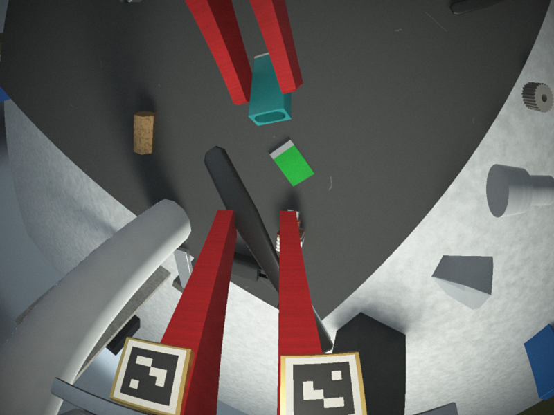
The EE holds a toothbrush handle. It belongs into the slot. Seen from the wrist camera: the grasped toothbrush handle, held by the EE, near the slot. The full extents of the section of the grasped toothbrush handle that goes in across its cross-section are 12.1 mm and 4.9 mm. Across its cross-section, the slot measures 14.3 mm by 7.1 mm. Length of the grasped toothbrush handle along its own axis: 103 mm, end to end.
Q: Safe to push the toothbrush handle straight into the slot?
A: Not yet. Swing the toothbrush handle's tail end 27° left and 17° away from the camera, pivoting on its leading end. Twist it 9° counterclockwise, as seen from its tail end. Shift the toothbrush handle 25.4 mm right and 18.7 mm towards the camera. Then slide it straight in.
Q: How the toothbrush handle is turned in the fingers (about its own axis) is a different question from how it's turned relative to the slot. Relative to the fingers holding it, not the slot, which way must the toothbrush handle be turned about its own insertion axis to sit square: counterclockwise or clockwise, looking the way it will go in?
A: Clockwise
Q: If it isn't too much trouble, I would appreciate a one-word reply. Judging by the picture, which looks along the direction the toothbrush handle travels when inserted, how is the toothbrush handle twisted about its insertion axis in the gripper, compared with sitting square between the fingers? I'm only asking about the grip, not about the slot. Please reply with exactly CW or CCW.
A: CCW
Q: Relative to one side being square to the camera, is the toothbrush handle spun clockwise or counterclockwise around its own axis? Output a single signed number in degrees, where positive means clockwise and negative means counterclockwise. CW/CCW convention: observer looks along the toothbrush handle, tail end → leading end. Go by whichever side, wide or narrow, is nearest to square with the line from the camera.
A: -13
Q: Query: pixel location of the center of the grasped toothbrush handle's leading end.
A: [211, 150]
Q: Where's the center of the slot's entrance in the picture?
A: [269, 117]
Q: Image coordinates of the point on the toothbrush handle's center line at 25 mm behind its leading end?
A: [231, 190]
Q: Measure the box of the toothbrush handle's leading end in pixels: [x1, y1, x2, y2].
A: [205, 146, 218, 155]
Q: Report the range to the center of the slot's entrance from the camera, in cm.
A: 11.5 cm
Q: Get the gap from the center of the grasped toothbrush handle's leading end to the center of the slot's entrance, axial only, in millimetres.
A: 10.3
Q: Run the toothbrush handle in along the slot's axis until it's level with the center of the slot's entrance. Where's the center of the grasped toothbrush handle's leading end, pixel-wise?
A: [214, 132]
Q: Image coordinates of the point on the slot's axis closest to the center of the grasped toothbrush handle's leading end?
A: [268, 137]
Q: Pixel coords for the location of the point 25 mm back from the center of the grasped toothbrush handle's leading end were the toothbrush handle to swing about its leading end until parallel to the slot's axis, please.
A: [206, 200]
